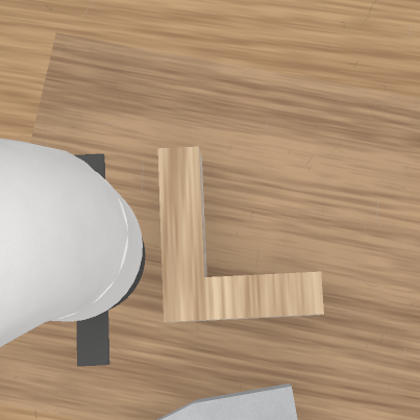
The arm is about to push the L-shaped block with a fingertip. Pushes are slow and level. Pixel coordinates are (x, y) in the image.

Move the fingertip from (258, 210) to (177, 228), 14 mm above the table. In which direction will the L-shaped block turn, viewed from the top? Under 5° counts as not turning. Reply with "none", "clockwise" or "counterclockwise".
counterclockwise
